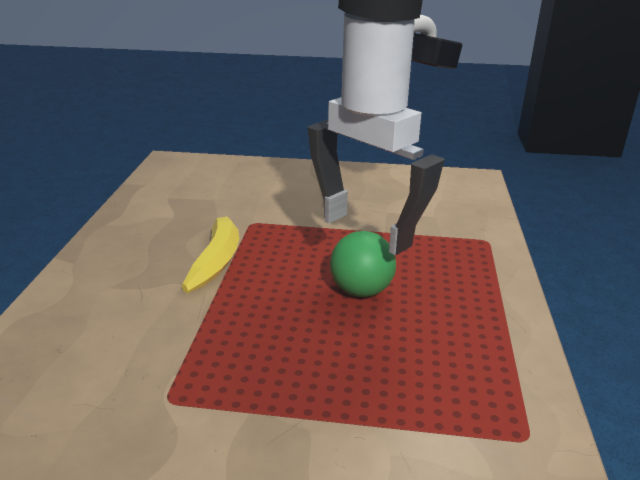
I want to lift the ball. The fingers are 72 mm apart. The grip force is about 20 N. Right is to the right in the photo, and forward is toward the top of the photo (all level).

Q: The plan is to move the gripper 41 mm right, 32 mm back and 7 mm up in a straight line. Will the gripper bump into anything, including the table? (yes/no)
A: no
